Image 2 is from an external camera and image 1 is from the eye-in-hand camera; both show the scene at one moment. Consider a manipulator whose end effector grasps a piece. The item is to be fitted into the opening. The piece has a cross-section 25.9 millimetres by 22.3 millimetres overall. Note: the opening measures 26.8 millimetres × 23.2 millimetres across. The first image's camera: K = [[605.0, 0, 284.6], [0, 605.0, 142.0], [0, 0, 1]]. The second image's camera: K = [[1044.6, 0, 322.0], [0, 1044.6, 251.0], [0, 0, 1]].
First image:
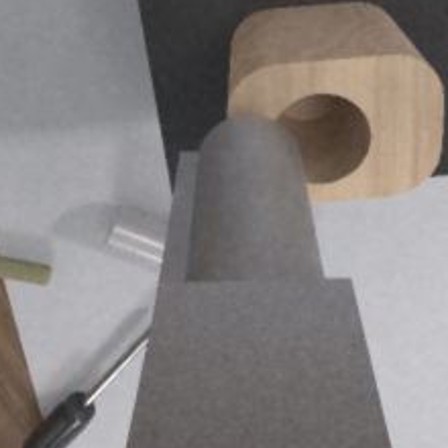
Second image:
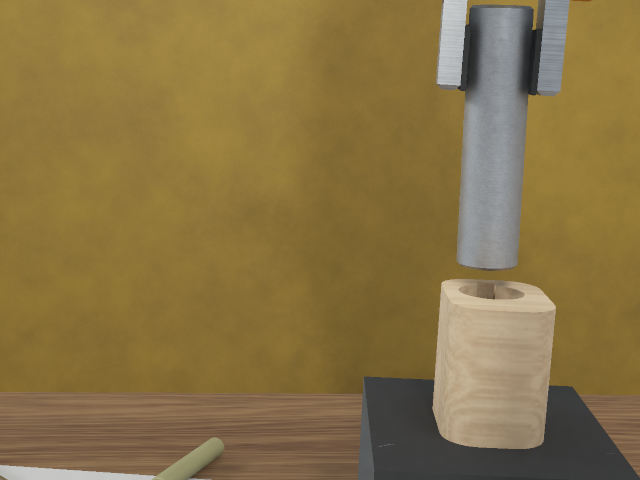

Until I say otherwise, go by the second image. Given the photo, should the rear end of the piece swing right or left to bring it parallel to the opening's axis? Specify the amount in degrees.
1.2° right
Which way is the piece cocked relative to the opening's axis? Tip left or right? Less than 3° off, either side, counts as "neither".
neither
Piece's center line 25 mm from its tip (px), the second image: [490, 197]
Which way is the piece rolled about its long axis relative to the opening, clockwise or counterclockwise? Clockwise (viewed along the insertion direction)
Clockwise
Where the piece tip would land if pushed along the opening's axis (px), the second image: [485, 282]
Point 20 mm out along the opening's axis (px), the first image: [332, 185]
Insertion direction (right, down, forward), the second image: [-0.05, 0.98, 0.18]
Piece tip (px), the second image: [486, 265]
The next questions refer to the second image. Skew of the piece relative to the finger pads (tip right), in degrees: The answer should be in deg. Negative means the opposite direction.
1.9
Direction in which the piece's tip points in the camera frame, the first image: [-0.07, -0.47, 0.88]
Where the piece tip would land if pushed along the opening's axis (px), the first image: [249, 145]
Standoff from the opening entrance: 6 mm
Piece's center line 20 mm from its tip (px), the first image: [251, 210]
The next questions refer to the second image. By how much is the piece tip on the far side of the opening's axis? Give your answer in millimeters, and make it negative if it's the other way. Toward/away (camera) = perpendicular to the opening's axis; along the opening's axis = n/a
16
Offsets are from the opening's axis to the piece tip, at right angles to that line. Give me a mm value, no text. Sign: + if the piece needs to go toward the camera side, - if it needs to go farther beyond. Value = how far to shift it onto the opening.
16
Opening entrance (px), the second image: [491, 292]
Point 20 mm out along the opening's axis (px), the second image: [495, 236]
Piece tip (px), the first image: [249, 159]
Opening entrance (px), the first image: [320, 140]
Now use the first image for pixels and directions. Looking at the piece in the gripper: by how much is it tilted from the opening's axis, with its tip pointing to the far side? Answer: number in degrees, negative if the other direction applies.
-1.3
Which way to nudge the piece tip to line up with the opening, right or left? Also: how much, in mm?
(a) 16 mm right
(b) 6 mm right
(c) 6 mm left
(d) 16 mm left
a
